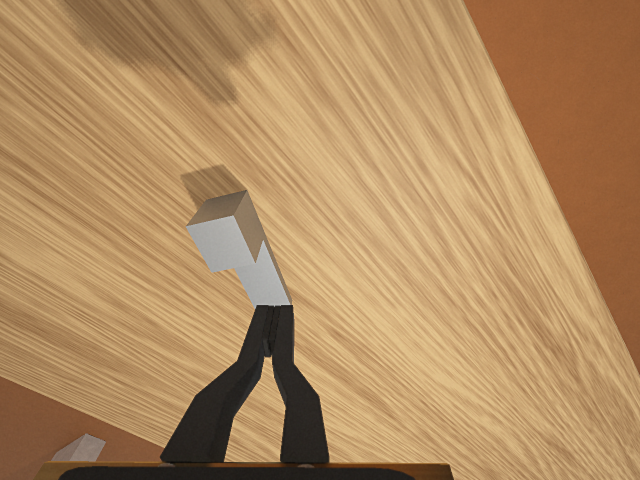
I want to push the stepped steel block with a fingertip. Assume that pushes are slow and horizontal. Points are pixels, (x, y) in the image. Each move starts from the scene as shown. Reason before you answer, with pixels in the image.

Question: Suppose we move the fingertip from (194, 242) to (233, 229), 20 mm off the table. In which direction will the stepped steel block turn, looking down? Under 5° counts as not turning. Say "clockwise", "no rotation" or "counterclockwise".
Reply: Center of mass: (240, 246)
Looking along the push, its line passes 18 mm left of the center of mass.
Pushing on the left turns it clockwise.
Answer: clockwise

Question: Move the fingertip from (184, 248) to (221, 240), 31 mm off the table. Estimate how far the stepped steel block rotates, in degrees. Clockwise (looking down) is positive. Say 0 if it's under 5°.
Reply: Center of mass: (240, 246)
Looking along the push, its line passes 16 mm left of the center of mass.
Pushing on the left turns it clockwise.
Answer: 17

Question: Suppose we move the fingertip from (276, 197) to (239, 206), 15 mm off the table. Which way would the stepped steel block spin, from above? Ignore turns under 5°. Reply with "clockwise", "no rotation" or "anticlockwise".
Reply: Center of mass: (240, 246)
Looking along the push, its line passes 35 mm right of the center of mass.
Pushing on the right turns it counterclockwise.
Answer: anticlockwise
